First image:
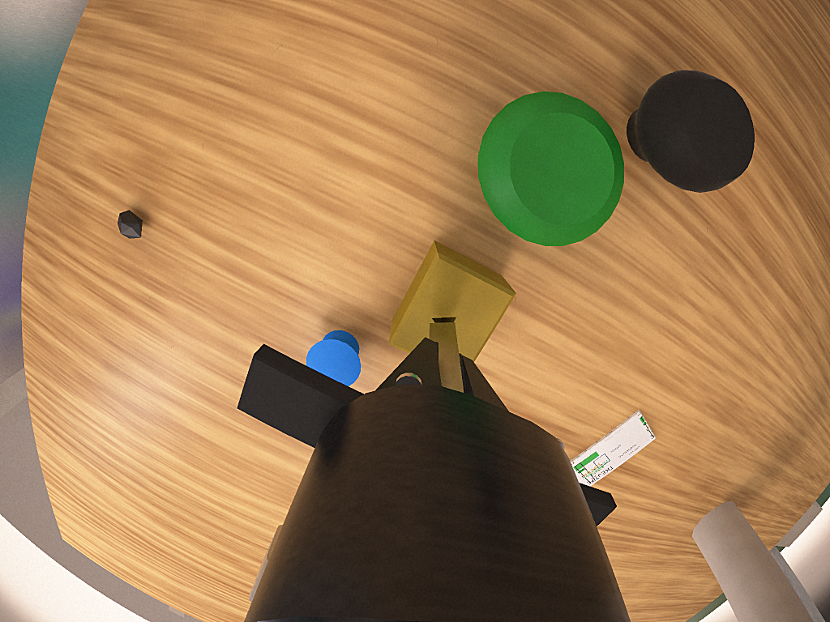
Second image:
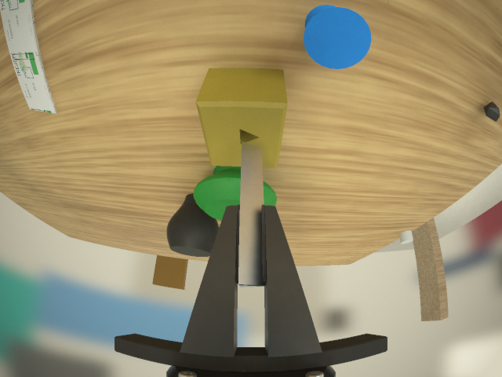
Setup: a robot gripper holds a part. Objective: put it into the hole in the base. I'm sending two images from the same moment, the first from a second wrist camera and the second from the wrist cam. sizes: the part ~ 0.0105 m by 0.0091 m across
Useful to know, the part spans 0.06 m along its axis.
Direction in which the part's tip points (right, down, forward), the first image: [0.06, -0.32, 0.95]
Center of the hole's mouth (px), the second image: (246, 137)
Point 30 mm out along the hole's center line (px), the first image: (449, 354)
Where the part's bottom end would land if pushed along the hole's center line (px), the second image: (249, 137)

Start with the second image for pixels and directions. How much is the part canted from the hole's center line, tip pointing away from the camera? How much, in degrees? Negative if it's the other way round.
0
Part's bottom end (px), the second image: (248, 148)
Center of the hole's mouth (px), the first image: (444, 324)
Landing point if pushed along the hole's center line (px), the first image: (441, 322)
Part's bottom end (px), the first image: (442, 329)
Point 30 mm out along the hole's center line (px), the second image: (242, 191)

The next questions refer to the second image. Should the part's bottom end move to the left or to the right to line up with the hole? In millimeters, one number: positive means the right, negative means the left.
-1

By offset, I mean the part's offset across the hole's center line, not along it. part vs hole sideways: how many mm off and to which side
1 mm, right

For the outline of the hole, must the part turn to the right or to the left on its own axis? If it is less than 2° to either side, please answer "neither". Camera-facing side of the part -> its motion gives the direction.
neither
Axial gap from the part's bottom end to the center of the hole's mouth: 7 mm

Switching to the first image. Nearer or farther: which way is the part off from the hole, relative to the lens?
Nearer

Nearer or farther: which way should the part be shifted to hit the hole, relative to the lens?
Farther

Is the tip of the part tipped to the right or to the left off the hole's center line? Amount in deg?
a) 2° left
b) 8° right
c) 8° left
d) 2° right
d

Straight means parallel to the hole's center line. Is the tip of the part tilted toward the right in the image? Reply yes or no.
yes
